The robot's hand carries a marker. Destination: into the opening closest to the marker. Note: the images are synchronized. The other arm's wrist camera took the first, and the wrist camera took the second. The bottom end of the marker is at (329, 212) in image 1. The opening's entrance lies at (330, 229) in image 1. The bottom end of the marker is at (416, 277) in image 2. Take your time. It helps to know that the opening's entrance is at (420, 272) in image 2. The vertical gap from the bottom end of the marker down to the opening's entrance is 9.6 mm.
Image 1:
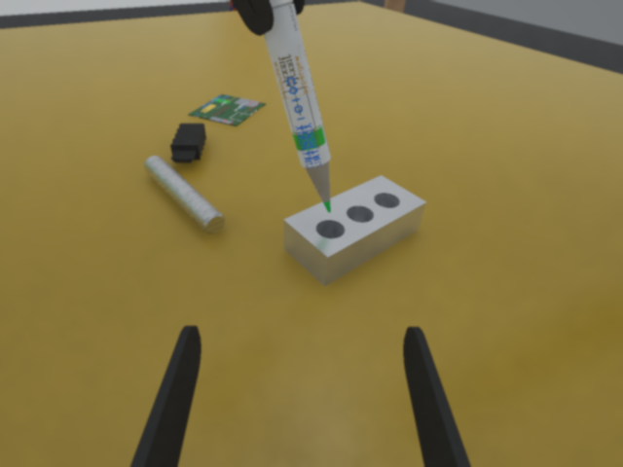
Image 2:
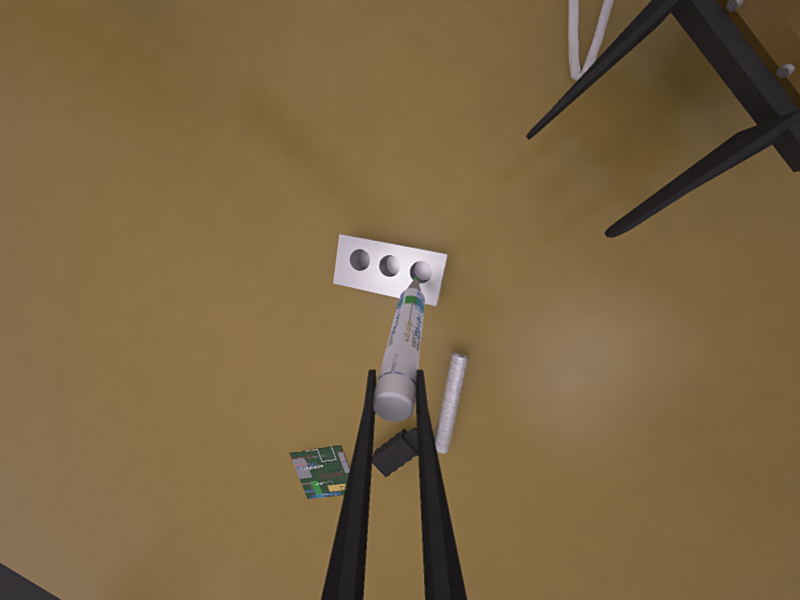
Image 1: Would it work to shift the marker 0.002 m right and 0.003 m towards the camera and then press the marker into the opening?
No. Swing the marker's rear end 18° right and 8° towards the camera, pivoting on its leading end. Then make that move, and guide it straight in.
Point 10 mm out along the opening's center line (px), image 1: (331, 215)
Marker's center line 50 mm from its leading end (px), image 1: (306, 126)
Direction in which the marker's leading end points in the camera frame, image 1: [0.26, 0.83, 0.50]
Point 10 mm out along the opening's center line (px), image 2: (418, 273)
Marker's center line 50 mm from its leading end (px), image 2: (409, 315)
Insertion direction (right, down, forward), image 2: [0.21, -0.18, 0.96]
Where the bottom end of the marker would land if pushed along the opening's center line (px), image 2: (418, 276)
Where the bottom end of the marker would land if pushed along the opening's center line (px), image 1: (328, 225)
